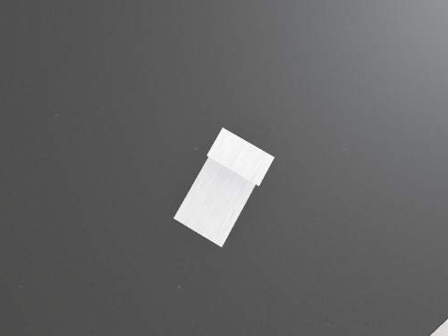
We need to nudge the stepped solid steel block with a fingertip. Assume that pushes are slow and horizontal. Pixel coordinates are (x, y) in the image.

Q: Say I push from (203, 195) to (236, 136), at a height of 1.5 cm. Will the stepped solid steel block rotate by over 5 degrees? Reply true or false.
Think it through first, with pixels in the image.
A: In the image, it goes mostly up.
The center of mass is at (230, 174).
The push's line passes left of the center of mass.
Pushing up, left of the center of mass, turns it clockwise.
Answer: true
